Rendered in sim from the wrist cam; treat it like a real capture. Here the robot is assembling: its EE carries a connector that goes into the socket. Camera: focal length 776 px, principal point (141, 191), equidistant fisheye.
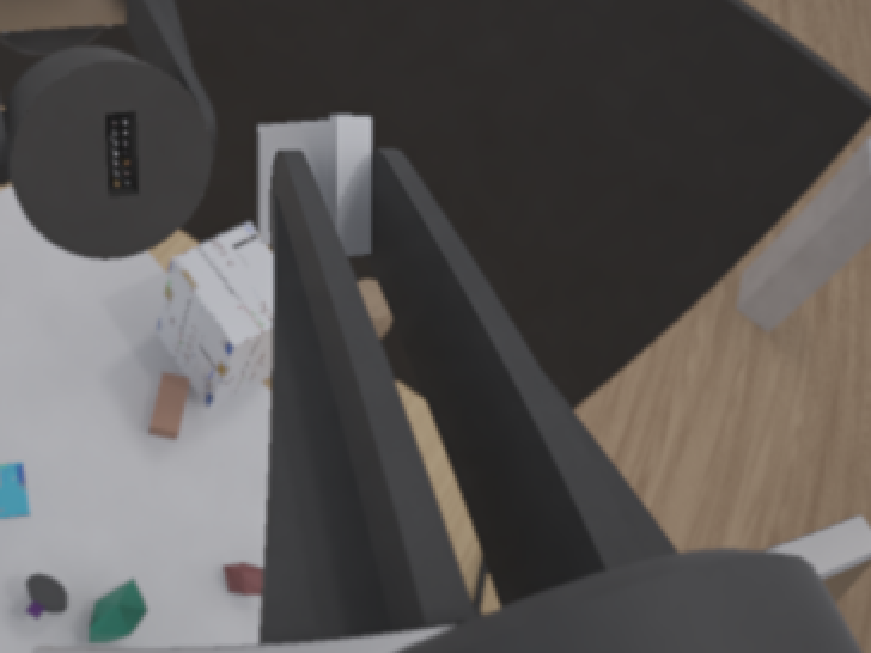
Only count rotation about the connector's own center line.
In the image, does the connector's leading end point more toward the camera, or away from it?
Away
